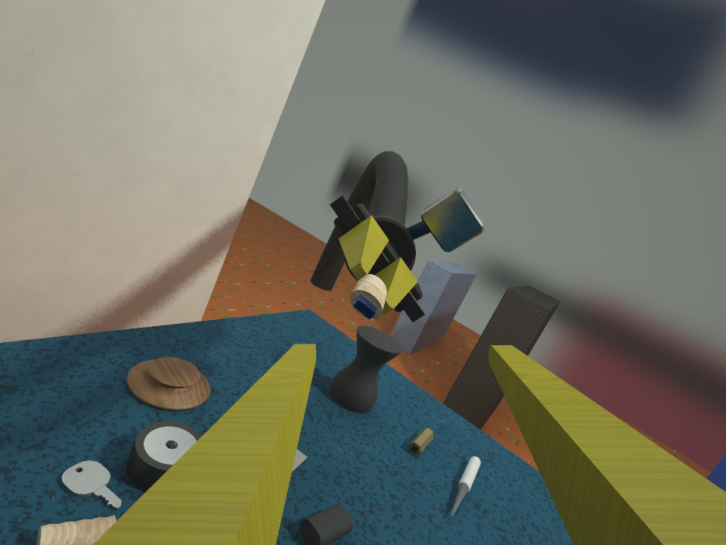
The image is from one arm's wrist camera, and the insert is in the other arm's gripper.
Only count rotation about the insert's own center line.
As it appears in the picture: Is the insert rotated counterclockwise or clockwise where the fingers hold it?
Counterclockwise

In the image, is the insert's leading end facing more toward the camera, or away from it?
Toward
